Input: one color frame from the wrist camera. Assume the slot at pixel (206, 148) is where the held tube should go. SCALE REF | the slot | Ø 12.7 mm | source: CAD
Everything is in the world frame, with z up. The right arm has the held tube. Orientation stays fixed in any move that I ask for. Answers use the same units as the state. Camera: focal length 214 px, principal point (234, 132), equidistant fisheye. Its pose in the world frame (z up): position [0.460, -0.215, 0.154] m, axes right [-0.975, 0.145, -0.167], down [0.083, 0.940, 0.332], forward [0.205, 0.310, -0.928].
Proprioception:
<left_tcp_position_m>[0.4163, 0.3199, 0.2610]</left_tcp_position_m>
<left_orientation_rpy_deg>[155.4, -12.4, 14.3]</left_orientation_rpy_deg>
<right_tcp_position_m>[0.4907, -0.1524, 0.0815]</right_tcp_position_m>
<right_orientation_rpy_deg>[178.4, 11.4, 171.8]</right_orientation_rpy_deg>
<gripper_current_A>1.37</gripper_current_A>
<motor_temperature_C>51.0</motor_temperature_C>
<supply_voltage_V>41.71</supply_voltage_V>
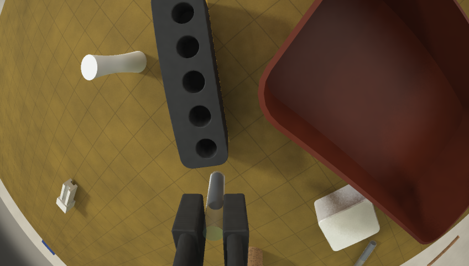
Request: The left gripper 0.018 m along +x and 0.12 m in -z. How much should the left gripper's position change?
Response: [0.0180, 0.0000, -0.1200]
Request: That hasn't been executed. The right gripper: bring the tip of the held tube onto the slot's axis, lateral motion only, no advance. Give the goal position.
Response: [0.4946, -0.1694, 0.0823]
